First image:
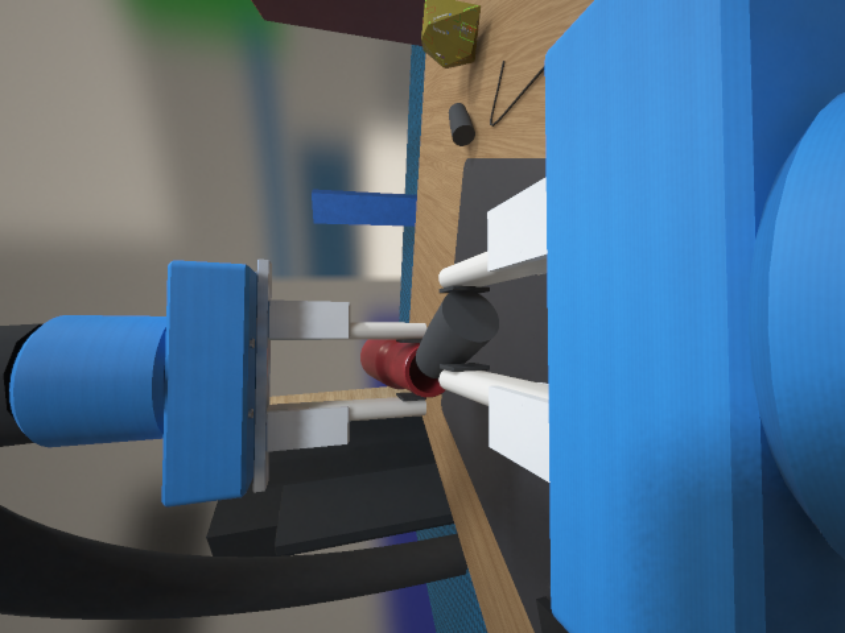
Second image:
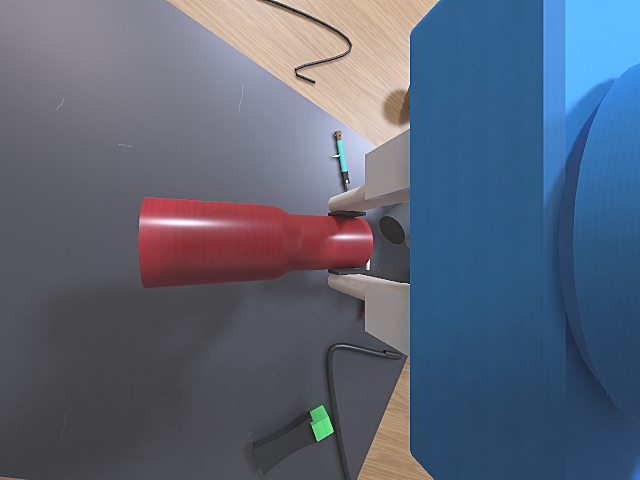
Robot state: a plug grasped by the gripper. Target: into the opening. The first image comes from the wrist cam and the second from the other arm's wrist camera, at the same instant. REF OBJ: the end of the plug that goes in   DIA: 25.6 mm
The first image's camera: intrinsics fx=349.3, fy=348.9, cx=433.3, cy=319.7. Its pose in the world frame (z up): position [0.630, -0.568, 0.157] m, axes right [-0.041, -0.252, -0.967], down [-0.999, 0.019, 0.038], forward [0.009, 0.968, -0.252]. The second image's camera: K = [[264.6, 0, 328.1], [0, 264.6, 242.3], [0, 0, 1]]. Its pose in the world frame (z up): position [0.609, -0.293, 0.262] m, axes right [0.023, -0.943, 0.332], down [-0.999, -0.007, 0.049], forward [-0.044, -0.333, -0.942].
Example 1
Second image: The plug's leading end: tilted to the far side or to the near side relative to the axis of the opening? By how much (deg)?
2.5° to the near side
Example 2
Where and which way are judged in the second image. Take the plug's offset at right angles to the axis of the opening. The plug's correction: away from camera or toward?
Away from the camera.
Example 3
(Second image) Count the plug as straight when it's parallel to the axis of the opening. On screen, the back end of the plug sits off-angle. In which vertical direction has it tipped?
Up
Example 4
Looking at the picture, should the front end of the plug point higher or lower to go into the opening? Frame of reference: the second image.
higher
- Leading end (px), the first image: (435, 359)
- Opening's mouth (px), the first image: (430, 370)
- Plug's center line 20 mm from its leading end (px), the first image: (449, 341)
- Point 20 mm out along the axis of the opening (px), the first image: (444, 374)
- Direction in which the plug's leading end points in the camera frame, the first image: [-0.35, 0.53, 0.77]
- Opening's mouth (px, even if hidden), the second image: (358, 242)
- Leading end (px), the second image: (391, 230)
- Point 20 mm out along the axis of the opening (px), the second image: (382, 242)
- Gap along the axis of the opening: 22.1 mm
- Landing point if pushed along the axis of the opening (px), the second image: (364, 229)
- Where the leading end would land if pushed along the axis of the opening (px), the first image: (420, 356)
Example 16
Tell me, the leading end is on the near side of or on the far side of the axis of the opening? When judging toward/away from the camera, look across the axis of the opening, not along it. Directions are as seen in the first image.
Near side
